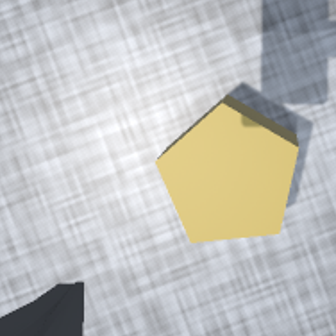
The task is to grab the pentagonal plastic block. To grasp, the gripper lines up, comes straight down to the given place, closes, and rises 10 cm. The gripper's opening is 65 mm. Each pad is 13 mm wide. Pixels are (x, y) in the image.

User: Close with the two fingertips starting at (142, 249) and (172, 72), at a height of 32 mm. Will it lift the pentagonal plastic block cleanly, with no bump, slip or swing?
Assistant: No.
